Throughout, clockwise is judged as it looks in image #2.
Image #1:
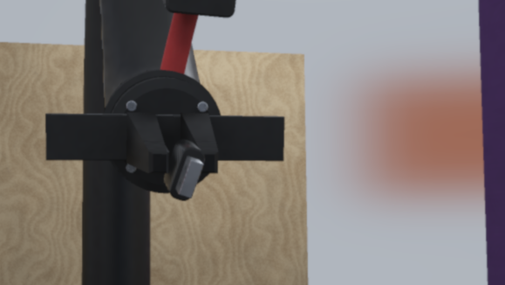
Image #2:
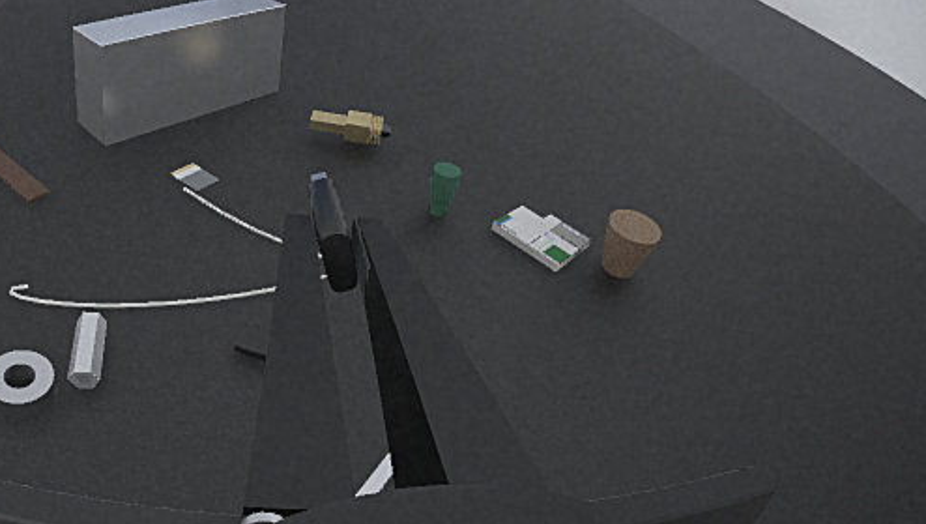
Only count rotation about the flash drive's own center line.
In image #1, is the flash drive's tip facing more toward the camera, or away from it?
Toward
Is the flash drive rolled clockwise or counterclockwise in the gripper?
Counterclockwise
